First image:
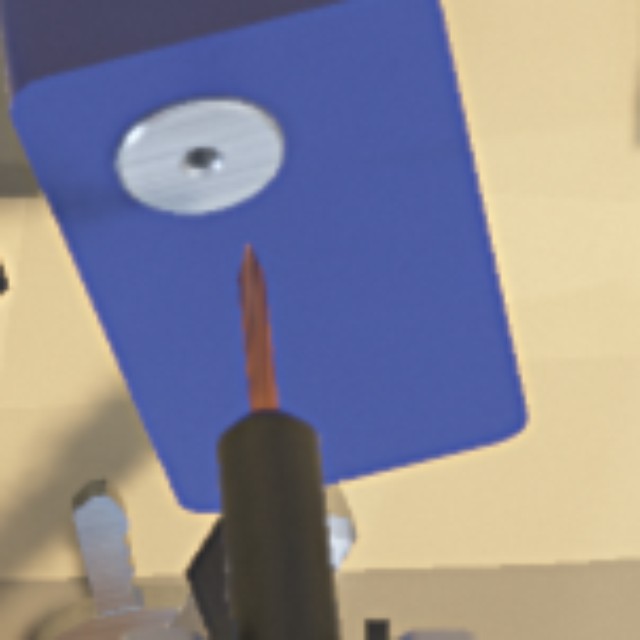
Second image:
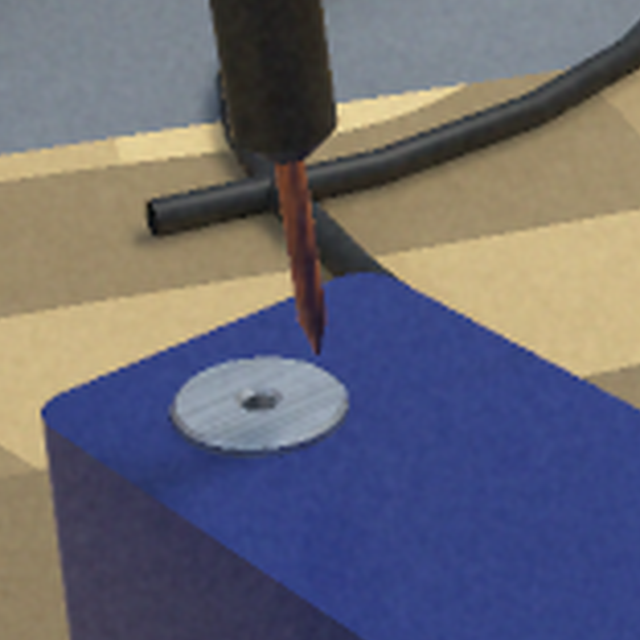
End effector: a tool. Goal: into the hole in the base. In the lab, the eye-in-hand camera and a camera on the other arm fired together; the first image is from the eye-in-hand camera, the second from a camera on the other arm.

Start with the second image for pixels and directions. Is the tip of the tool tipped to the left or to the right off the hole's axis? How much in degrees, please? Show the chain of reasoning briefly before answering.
Tip at [317, 354]
20 mm back along its center line: [282, 113]
If it were straight, that would be at [302, 108]
The difference has a component of 21.0 px to the left
At about 14.15 px/mm, that's 21.0 / 14.15 = 1.5 mm
Its back end leans asin(1.5 / 20) = 4° that way, so its tip points to the right
So: Right, 4°
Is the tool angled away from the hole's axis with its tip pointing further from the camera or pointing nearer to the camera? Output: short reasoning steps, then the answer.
Tip at [317, 354]
20 mm back along its center line: [282, 113]
If it were straight, that would be at [302, 108]
The difference has a component of 3.7 px nearer to the camera
At about 5.89 px/mm, that's 3.7 / 5.89 = 0.6 mm
Its back end leans asin(0.6 / 20) = 2° that way, so its tip points further from the camera
So: Further
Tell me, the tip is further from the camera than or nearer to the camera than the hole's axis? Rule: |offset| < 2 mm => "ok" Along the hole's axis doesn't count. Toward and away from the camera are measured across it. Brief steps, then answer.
The second image: tip at [317, 354], hole at [259, 398]
The first image: tip at [248, 245], hole at [201, 161]
Let g be the gap along the axis, d the offset away from the second image's camera, and s the offset to the right in the second image
s ≈ 4.6 mm
In the second image it looks 3.0 mm out along the axis: 0.86 g + 0.5 d - 0.01 s = 3.0
In the first image it looks 7.3 mm out along the axis: 0.77 g - 0.55 d + 0.33 s = 7.3
Solving: g = 5.3 mm, d = -3.1 mm
So: Nearer
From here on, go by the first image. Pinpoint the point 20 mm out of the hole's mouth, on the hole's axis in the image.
[240, 364]
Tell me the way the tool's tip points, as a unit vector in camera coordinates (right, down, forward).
[-0.07, -0.71, 0.70]
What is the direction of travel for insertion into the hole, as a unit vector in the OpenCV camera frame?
[-0.15, -0.70, 0.70]
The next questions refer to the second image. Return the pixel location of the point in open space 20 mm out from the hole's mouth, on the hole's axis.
[241, 160]
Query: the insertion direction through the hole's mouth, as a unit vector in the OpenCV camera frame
[0.01, 0.85, 0.52]
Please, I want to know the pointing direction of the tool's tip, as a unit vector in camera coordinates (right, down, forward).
[0.08, 0.83, 0.55]
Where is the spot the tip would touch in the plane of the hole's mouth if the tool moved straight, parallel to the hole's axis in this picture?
[321, 415]
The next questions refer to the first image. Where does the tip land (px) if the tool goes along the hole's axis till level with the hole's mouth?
[238, 195]
